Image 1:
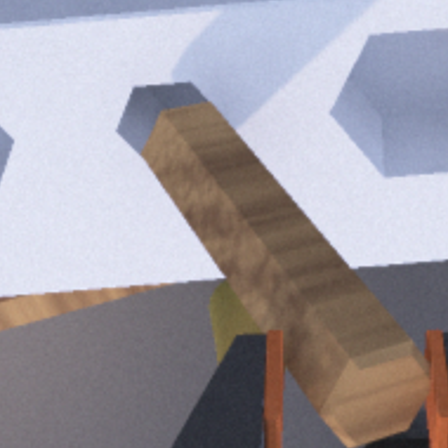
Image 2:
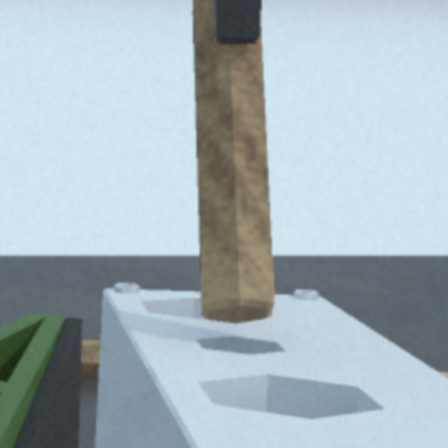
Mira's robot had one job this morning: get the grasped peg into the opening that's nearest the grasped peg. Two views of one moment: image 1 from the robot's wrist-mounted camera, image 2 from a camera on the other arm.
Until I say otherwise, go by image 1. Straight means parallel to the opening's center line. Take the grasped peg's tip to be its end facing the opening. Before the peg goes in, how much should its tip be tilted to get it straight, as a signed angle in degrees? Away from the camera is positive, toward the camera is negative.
-10°
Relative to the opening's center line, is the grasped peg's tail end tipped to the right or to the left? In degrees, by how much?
Right, 24°
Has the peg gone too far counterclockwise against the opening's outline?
No
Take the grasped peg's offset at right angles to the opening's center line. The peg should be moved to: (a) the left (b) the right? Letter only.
a
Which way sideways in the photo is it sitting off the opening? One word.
right
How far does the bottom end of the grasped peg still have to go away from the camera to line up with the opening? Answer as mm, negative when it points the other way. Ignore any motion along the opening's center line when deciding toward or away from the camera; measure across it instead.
+1.4
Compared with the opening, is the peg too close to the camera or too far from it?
Too close
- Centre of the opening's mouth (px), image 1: x=171, y=126
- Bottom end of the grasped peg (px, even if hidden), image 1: x=186, y=141
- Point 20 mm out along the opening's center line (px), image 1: x=157, y=192
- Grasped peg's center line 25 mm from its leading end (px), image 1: x=240, y=211
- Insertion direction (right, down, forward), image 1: [-0.03, -0.59, 0.80]
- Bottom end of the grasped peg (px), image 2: x=237, y=314
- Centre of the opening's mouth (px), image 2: x=240, y=345
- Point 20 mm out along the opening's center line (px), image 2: x=246, y=249
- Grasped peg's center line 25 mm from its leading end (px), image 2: x=233, y=202
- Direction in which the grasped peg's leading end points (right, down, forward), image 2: [0.01, 0.95, -0.32]
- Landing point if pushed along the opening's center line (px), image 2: x=236, y=342
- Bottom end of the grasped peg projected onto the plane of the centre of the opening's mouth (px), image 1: x=190, y=123
